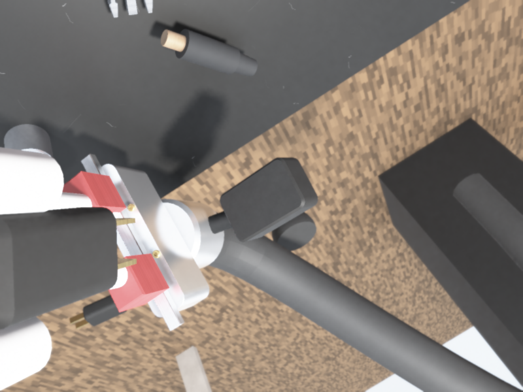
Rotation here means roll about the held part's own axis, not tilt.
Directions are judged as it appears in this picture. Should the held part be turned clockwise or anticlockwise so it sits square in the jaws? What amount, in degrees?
clockwise, 5 deg

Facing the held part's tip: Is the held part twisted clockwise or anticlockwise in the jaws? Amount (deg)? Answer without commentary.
clockwise, 5 deg

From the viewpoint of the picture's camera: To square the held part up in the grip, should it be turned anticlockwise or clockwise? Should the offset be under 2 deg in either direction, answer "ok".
clockwise

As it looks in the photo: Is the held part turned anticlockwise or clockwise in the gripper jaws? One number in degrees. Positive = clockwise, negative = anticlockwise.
-5
